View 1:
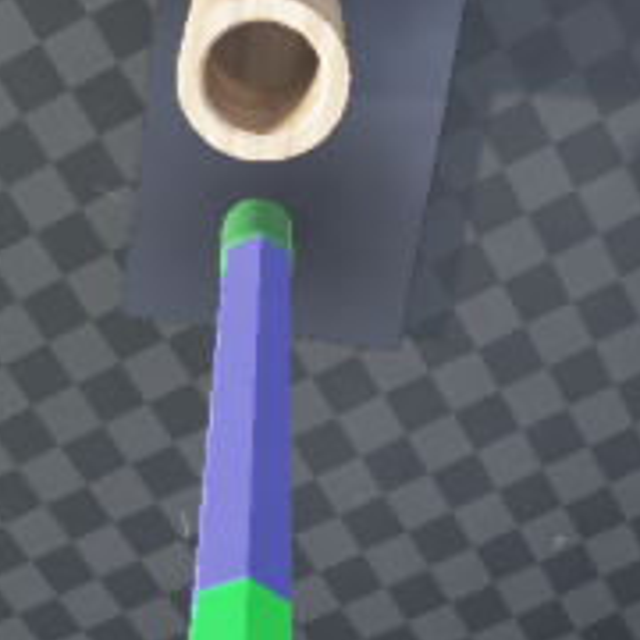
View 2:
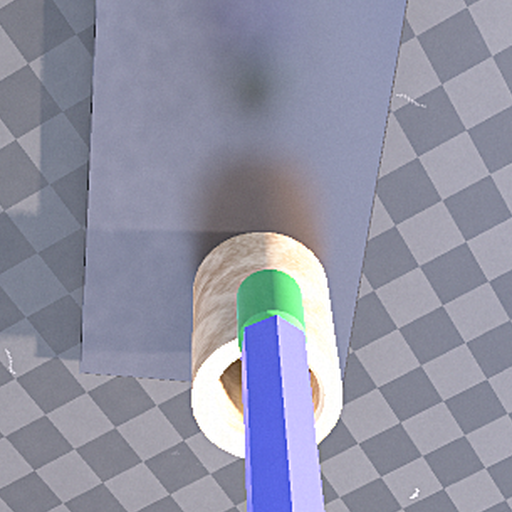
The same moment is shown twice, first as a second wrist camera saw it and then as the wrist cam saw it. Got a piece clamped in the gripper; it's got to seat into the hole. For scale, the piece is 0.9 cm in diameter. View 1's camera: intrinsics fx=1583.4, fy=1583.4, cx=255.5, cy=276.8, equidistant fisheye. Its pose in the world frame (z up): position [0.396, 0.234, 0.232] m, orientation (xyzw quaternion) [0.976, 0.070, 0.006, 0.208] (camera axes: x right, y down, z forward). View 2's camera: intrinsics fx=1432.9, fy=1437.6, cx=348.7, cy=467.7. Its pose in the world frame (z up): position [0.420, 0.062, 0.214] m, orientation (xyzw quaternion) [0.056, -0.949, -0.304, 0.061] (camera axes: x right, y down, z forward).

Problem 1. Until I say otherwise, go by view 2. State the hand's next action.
Move the piece 19.1 mm away from the viewer. Then push it straight in.
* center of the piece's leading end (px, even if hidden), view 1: x=257, y=227
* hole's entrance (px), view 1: x=263, y=79
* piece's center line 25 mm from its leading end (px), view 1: x=254, y=309
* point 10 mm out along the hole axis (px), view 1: x=261, y=103
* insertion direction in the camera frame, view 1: [0.02, -0.41, 0.91]
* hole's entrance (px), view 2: x=267, y=398
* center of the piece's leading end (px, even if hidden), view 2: x=269, y=295
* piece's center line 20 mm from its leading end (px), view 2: x=274, y=372
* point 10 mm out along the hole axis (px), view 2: x=270, y=437
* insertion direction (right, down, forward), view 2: [-0.08, -0.58, 0.81]
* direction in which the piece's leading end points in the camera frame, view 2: [-0.08, -0.58, 0.81]
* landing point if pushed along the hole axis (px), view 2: x=268, y=282
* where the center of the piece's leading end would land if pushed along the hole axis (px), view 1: x=258, y=217
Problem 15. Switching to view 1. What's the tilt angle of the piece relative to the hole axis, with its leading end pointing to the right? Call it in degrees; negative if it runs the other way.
0
